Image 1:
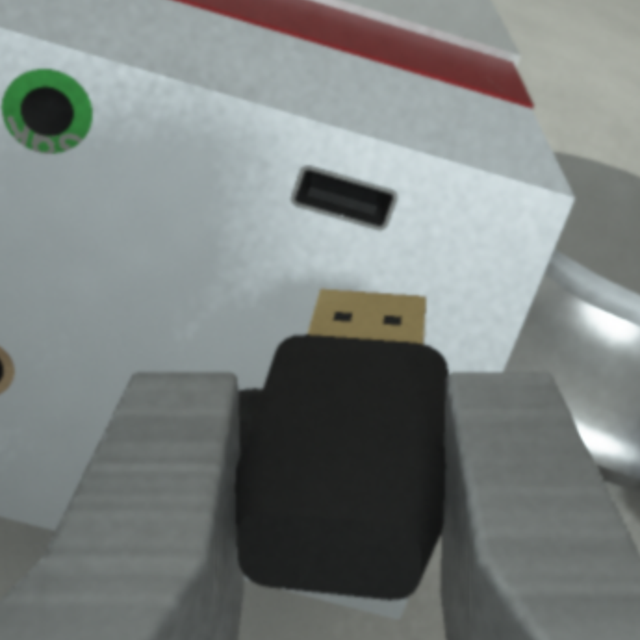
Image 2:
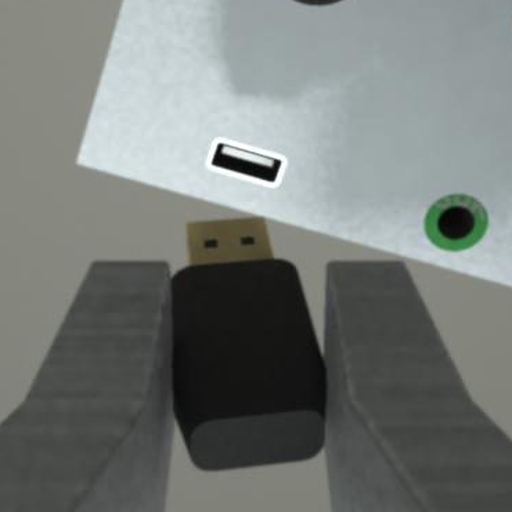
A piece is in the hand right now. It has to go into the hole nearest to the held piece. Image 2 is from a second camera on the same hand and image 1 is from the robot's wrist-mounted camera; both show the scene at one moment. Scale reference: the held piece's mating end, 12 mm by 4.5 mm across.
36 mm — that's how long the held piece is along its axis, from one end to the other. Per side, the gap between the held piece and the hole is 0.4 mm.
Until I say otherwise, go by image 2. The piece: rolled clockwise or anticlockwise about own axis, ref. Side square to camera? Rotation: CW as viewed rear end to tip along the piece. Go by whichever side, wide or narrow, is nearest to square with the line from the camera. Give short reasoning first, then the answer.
Across its tip, its midline runs from (185, 234) to (264, 228)
Square to the camera, that would run from (186, 238) to (264, 224)
So it's rolled about 7° clockwise
=> clockwise

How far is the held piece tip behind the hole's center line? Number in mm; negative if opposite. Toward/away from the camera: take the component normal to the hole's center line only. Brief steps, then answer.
Image 2: tip at (225, 231), hole at (246, 162)
Image 1: tip at (372, 309), hole at (344, 198)
Let g be the gap along the axis, d the offset away from image 2's camera, and s the offset to the right in image 2
s ≈ -3.3 mm
In image 2 it looks 10.0 mm out along the axis: 0.47 g + 0.88 d + 0.02 s = 10.0
In image 1 it looks 12.2 mm out along the axis: 0.46 g - 0.89 d - 0.02 s = 12.2
Solving: g = 23.9 mm, d = -1.3 mm
=> -1.3

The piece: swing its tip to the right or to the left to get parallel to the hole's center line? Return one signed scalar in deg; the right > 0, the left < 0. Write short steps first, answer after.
Tip at (225, 231)
30 mm back along its center line: (251, 396)
If it were straight, that would be at (218, 387)
The difference has a component of 33.3 px to the right
At about 8.98 px/mm, that's 33.3 / 8.98 = 3.7 mm
Its rear end leans asin(3.7 / 30) = 7° that way, so its tip points to the left
=> 7

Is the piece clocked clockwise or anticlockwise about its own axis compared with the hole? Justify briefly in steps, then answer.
Across its tip, its midline runs from (185, 234) to (264, 228)
Matched to the hole, that would run from (187, 223) to (262, 238)
So it's rolled about 18° anticlockwise
=> anticlockwise

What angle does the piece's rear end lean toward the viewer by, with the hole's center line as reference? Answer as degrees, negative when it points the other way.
-3

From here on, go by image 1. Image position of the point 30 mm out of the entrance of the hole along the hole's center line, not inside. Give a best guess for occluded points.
(343, 331)

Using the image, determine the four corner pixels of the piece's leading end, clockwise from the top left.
(319, 287), (426, 294), (425, 331), (319, 323)

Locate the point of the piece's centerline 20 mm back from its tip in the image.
(351, 424)

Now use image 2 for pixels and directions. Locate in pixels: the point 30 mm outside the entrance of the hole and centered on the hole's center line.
(246, 264)

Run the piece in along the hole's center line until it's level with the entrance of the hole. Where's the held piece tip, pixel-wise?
(228, 155)

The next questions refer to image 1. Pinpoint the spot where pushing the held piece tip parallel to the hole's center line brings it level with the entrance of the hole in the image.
(368, 207)

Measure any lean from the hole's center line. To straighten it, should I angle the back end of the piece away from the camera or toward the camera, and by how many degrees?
Away from the camera, 3 degrees

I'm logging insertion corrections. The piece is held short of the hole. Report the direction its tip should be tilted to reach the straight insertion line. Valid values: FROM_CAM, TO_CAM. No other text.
TO_CAM
